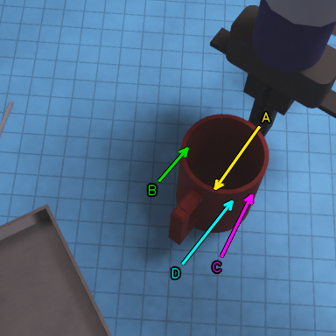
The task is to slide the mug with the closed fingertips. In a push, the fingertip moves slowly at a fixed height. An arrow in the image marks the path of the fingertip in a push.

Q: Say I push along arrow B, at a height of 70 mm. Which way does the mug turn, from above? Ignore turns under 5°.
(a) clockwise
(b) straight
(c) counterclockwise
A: a
